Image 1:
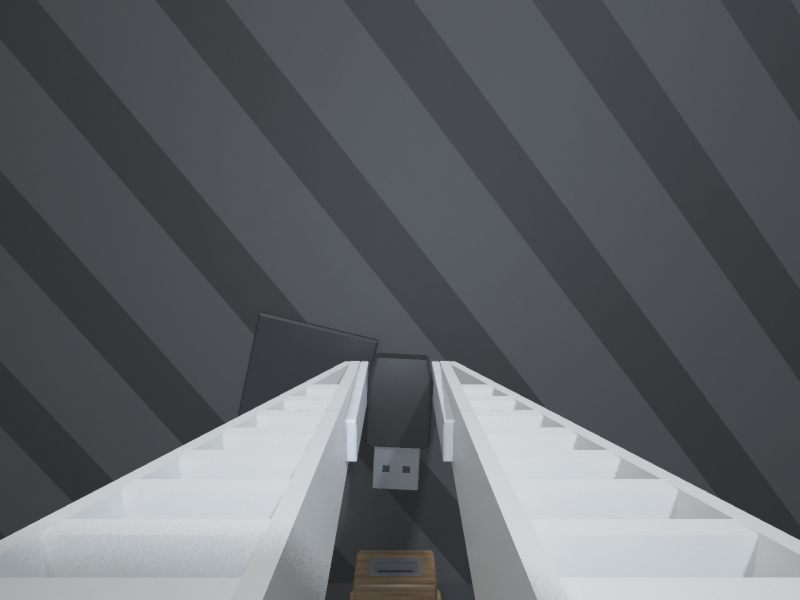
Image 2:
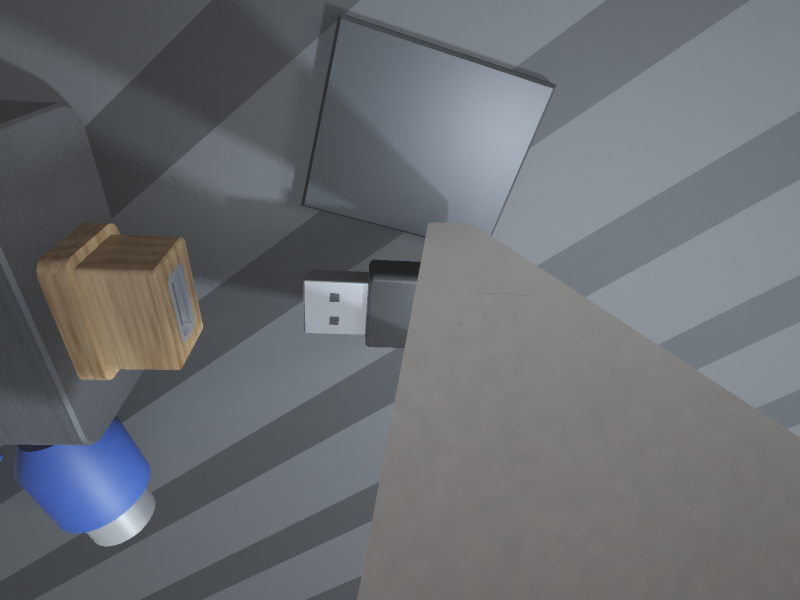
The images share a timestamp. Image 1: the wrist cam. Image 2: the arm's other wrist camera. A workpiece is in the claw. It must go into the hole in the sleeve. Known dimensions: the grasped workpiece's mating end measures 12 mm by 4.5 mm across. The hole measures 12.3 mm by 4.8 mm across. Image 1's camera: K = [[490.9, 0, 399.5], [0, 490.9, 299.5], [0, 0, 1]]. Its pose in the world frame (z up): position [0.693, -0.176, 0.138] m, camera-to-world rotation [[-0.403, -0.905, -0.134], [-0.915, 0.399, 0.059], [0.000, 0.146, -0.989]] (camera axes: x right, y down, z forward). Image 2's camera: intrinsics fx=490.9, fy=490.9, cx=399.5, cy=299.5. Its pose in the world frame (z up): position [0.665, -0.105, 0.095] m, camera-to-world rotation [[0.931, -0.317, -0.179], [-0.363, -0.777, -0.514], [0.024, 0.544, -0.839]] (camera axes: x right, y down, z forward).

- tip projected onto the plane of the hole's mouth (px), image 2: x=185, y=298
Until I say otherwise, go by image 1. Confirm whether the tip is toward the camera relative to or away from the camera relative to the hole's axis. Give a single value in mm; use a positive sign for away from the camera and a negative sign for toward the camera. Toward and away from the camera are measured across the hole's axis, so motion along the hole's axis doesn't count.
1.6
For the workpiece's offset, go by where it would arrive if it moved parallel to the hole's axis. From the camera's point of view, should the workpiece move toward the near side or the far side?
Toward the near side.
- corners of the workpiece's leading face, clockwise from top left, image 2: x=305, y=268, x=306, y=320, x=304, y=333, x=303, y=280
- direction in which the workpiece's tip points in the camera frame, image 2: [-0.99, -0.04, -0.11]
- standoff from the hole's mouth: 22.5 mm
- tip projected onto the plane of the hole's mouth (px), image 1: x=395, y=562
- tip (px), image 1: x=395, y=485
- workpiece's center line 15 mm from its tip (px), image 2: x=382, y=304
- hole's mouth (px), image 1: x=395, y=566
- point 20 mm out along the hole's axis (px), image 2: x=290, y=305
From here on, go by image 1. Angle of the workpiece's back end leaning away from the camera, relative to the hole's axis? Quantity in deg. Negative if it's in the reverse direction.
2.8
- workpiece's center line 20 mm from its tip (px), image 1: x=398, y=412
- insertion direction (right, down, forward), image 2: [-1.00, -0.02, -0.04]
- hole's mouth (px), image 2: x=182, y=303
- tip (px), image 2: x=304, y=301
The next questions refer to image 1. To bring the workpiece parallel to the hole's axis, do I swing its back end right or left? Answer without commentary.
left
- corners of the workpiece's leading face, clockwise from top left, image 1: x=373, y=480, x=417, y=483, x=417, y=491, x=372, y=488
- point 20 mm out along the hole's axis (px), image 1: x=395, y=497
